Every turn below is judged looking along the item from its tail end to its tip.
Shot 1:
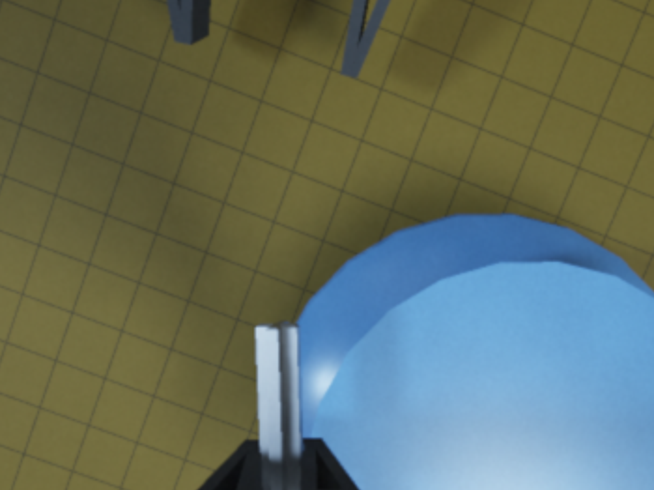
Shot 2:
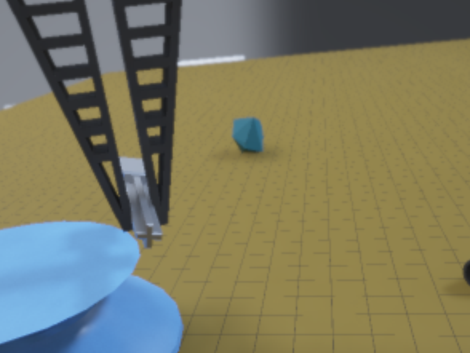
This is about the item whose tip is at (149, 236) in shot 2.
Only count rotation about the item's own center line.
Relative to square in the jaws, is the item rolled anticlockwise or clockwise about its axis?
Anticlockwise

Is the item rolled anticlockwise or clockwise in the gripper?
Anticlockwise
